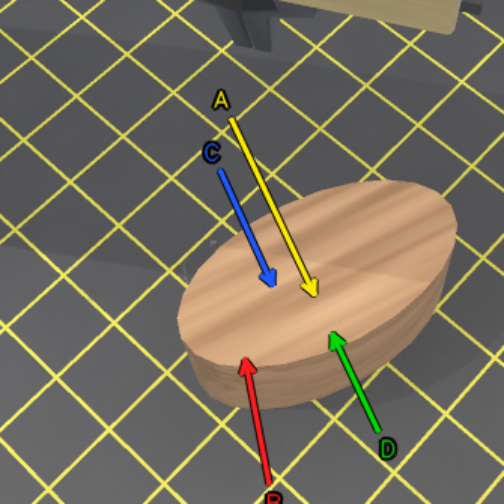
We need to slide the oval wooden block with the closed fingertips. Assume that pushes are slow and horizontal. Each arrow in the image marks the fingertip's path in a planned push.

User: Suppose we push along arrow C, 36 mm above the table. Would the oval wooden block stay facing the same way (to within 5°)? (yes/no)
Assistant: no
